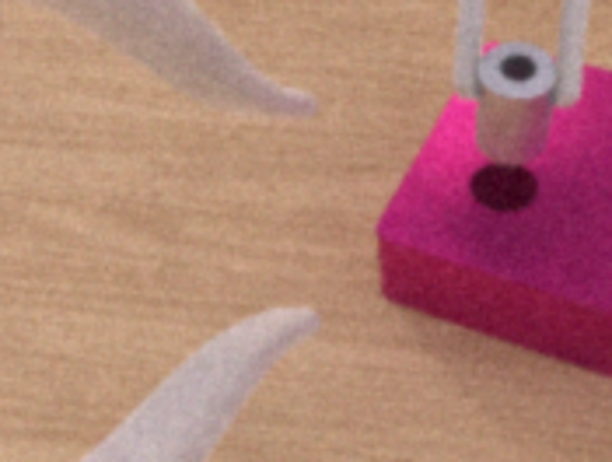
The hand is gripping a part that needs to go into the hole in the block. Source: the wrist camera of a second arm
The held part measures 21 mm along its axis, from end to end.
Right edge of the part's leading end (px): [547, 140]
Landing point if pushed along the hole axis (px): [507, 192]
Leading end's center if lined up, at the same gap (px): [508, 131]
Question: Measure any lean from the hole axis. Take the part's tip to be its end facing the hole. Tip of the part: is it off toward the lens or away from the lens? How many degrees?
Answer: Away from the lens, 5°
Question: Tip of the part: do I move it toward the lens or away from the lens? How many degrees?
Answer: Toward the lens, 5°
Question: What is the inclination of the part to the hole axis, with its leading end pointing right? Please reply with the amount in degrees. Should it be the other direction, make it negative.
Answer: -1
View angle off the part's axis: 41 degrees
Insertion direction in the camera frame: [0.04, 0.69, 0.72]
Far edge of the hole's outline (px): [505, 161]
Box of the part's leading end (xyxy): [475, 110, 547, 165]
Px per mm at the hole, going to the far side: 3.2
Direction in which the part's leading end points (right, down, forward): [0.04, 0.62, 0.78]
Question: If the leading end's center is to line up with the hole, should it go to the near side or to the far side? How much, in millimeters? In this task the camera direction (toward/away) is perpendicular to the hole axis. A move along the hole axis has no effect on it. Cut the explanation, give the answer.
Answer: 2 mm to the far side
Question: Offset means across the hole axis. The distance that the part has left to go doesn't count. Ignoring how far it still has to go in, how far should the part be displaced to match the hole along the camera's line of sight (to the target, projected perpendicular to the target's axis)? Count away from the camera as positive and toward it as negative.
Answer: +2 mm
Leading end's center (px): [511, 137]
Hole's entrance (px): [504, 186]
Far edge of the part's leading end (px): [513, 110]
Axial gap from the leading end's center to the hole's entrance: 17 mm
